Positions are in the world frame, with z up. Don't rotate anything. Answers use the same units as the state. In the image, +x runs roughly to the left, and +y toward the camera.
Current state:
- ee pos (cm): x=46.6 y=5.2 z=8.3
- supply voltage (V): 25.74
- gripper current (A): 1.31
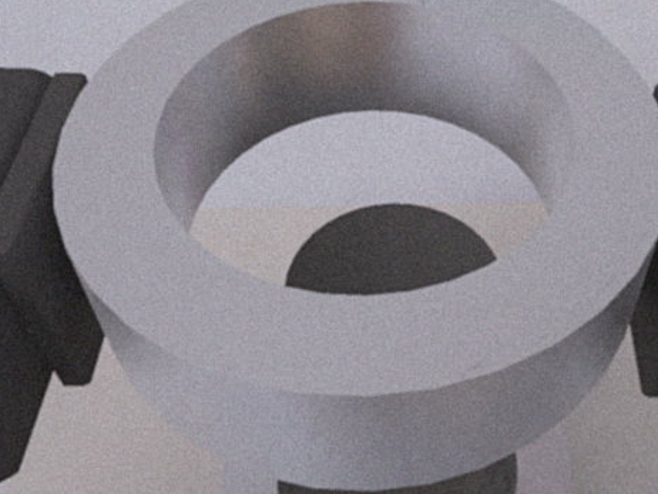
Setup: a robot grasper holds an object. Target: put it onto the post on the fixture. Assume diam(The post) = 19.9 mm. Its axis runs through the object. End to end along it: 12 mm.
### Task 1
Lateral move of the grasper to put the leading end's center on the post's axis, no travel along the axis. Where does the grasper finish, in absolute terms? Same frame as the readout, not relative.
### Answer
x=46.4 y=5.0 z=8.3
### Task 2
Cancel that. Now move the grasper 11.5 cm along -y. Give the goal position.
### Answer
x=46.6 y=-6.3 z=8.3
